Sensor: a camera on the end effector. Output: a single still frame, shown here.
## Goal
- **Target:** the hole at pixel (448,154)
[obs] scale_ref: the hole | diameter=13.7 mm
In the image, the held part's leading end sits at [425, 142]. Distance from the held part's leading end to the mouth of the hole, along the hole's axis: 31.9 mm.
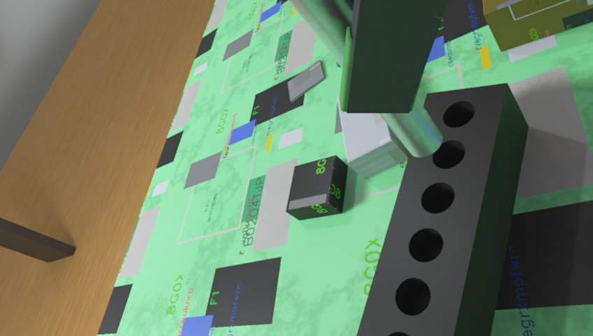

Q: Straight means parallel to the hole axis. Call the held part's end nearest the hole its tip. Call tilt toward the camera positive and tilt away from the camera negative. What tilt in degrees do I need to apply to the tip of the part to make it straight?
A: -4°
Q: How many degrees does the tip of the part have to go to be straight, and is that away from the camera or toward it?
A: 4°, away from the camera
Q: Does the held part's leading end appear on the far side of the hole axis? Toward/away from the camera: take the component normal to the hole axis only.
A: No
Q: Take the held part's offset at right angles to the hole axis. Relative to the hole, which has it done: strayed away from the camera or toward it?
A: toward
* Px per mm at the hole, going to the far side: 1.9
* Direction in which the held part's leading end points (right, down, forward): [0.61, 0.54, 0.58]
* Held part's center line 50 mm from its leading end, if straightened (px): [344, 42]
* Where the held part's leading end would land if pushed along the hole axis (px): [460, 186]
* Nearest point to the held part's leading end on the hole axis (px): [414, 109]
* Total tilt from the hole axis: 4°
